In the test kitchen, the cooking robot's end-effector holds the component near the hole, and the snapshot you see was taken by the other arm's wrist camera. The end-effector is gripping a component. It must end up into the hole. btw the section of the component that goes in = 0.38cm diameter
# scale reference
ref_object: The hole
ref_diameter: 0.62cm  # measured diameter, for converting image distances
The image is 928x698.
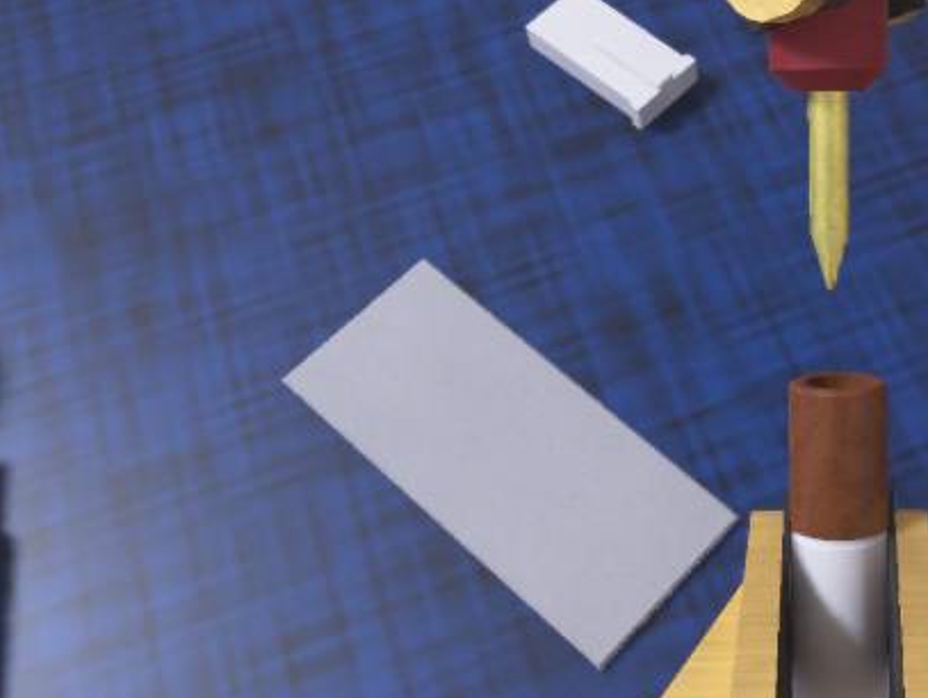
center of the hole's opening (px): [838, 381]
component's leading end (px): [830, 289]
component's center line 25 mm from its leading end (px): [828, 24]
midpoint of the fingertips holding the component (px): [841, 20]
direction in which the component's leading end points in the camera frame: [0.01, 0.99, 0.15]
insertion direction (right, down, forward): [0.01, 0.99, 0.15]
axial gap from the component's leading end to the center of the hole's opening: 8.6 mm
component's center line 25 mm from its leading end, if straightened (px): [828, 24]
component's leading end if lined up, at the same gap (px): [837, 292]
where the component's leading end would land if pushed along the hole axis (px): [831, 377]
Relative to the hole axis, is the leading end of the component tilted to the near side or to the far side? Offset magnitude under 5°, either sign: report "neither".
neither
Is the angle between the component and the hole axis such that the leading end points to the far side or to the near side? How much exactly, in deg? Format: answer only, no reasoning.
0°
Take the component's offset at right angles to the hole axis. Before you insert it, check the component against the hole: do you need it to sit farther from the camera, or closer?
Closer
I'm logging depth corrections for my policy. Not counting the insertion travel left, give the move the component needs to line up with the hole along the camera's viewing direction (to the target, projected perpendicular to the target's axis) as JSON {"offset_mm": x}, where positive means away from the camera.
{"offset_mm": -1.8}
